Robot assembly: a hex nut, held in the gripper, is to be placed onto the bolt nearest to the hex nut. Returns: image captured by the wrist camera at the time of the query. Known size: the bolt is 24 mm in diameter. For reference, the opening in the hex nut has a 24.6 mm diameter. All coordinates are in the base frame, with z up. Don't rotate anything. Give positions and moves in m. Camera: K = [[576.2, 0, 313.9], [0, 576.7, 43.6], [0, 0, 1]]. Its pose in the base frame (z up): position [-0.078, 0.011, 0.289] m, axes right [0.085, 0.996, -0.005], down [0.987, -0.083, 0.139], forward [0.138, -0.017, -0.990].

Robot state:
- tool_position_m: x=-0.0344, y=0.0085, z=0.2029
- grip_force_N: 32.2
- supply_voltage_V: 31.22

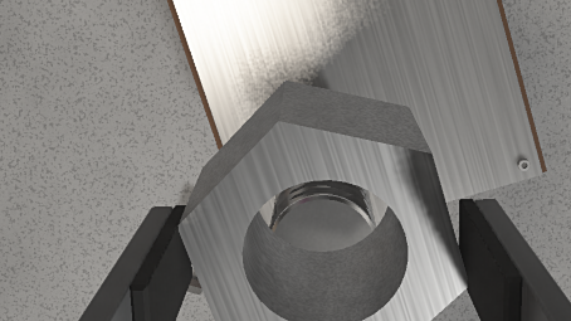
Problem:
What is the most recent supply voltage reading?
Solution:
31.22 V
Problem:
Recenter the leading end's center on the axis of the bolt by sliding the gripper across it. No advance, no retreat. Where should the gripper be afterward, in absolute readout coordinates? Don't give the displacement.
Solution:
x=-0.0165, y=0.0073, z=0.2029
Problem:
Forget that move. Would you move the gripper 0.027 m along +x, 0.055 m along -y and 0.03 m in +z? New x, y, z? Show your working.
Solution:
Now at x=-0.0344, y=0.0085, z=0.2029
Move by x=0.0270, y=-0.0550, z=0.0300
x: -0.0344 + 0.0270 = -0.0074
y: 0.0085 - 0.0550 = -0.0465
z: 0.2029 + 0.0300 = 0.2329
Answer: x=-0.0074, y=-0.0465, z=0.2329
